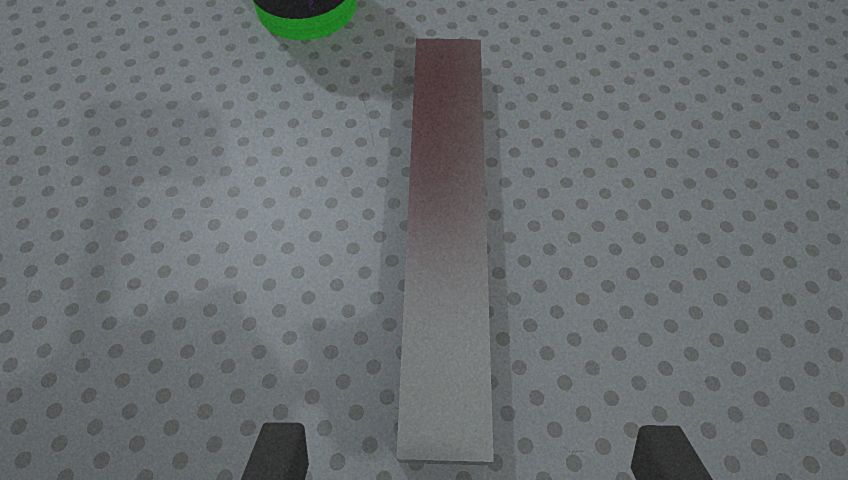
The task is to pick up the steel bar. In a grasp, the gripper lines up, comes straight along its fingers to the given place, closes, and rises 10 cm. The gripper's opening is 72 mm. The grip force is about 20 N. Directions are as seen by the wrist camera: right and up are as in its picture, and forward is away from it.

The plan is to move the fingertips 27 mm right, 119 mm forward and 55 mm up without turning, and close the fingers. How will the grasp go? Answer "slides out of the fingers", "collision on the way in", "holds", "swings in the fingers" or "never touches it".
collision on the way in

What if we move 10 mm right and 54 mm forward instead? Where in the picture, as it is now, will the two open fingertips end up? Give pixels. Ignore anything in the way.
(374, 378) and (596, 380)
